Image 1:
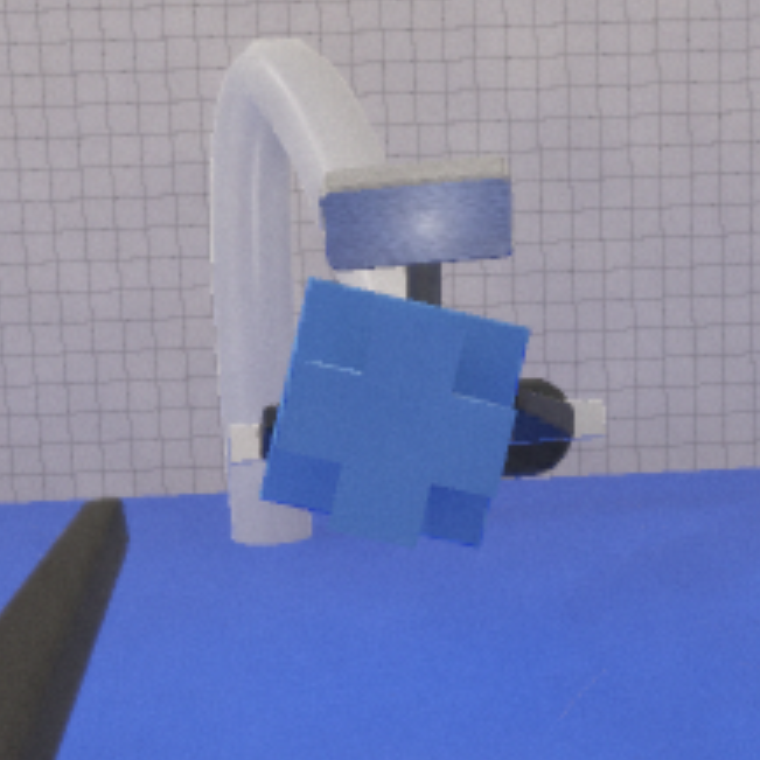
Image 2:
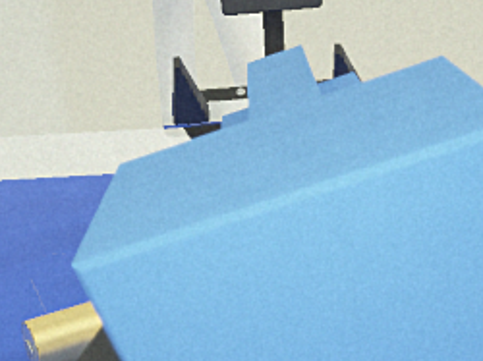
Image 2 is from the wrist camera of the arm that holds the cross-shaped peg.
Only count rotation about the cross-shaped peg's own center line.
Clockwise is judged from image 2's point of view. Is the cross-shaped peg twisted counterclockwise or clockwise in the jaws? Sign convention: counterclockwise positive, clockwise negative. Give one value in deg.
17
